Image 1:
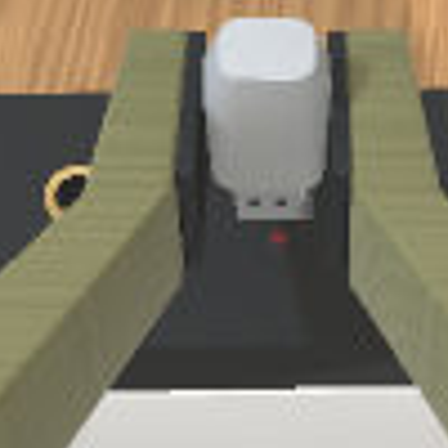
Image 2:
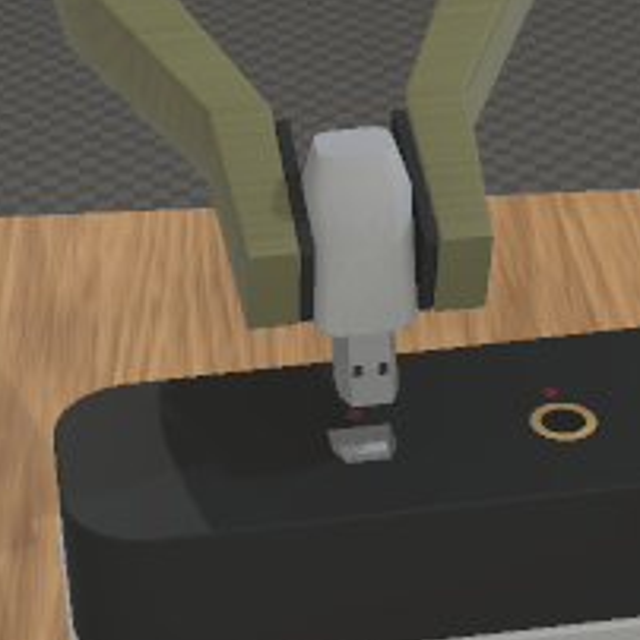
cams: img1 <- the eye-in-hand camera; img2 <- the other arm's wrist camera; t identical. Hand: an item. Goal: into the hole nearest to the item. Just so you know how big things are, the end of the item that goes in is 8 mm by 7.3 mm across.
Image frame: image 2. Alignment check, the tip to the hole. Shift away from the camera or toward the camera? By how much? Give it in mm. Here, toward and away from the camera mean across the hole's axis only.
Toward, 3.2 mm
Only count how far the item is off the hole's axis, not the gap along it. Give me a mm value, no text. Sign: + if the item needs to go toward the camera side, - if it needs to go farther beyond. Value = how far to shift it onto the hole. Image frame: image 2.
3.2
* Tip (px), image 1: (268, 194)
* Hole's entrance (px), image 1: (278, 192)
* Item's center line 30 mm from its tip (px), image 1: (267, 86)
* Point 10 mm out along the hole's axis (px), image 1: (277, 161)
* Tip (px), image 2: (368, 391)
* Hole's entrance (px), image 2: (364, 443)
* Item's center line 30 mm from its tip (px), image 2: (357, 198)
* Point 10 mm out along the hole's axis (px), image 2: (361, 381)
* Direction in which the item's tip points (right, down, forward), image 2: [0.09, 0.93, 0.36]
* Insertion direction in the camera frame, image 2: [0.08, 0.93, 0.36]
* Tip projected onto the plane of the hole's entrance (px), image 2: (369, 430)
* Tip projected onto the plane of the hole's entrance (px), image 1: (268, 212)
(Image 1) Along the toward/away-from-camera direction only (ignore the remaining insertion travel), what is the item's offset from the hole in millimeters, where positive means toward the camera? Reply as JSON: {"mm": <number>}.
{"mm": 3.0}
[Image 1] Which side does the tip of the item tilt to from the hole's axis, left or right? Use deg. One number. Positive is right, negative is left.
-1
